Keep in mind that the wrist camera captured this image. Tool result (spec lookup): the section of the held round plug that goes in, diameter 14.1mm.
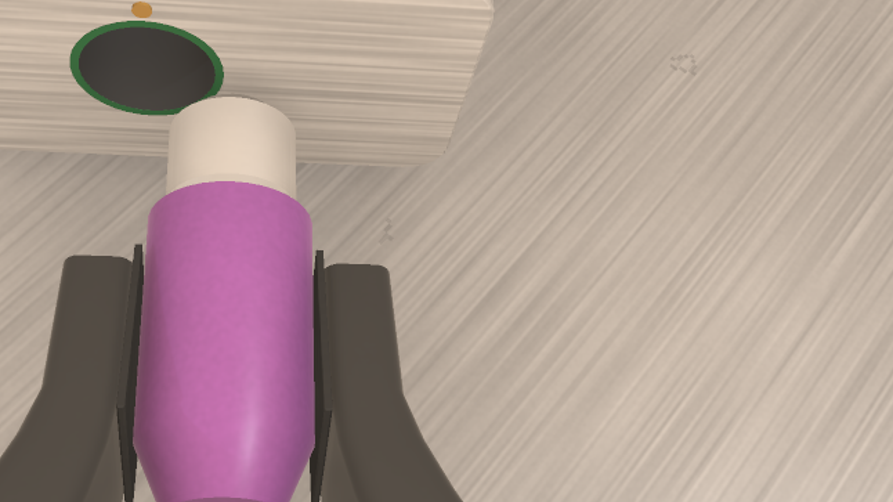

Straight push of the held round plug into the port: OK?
No. Tilt the held round plug's rear end 2° further from the camera, pivoting on its tip. Move the held round plug 10 mm to the left and 5 mm nearer to the camera. Then guide it straight in.

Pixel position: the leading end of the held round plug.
(233, 121)

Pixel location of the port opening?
(147, 70)

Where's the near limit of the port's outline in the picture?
(147, 27)

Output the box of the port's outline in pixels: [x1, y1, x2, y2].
[78, 26, 214, 110]

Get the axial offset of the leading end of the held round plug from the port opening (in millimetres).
2

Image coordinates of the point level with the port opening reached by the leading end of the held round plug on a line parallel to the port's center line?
(233, 105)
